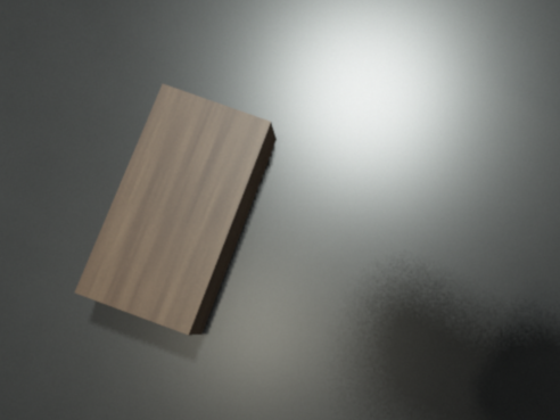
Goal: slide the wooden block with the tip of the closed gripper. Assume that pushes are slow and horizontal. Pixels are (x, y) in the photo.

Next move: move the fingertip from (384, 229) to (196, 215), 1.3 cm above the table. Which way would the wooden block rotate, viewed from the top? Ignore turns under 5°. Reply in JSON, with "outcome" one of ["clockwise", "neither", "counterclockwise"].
{"outcome": "neither"}
